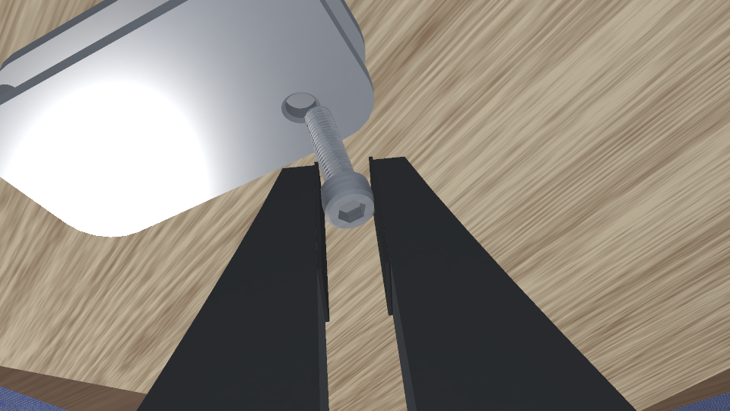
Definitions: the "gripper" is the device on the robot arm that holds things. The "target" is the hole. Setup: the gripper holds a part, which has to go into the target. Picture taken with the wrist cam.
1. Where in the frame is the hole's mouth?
(301, 108)

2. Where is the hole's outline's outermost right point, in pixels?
(316, 107)

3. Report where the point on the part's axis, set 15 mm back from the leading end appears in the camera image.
(333, 160)

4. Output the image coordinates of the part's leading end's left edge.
(304, 119)

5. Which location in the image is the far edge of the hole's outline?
(302, 120)

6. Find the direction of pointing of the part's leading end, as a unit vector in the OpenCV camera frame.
[-0.25, -0.65, 0.71]

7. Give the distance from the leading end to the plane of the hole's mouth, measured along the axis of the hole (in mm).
4

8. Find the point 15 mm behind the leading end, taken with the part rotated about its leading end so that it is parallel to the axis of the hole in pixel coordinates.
(322, 167)

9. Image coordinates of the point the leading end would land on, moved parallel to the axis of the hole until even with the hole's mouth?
(316, 105)

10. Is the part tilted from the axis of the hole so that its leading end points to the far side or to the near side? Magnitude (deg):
5° to the far side

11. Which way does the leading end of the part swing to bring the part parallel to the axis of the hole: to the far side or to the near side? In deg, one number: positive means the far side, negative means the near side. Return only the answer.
-5

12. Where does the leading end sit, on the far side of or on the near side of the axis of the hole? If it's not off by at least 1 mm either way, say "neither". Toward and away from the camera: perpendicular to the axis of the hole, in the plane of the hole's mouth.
neither

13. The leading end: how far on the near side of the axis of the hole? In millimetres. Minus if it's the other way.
0

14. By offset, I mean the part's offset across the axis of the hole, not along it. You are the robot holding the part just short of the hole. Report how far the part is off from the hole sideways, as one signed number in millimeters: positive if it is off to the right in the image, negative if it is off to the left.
+3 mm

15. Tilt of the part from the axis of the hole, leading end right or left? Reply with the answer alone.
left

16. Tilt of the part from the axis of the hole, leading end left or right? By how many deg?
8° left
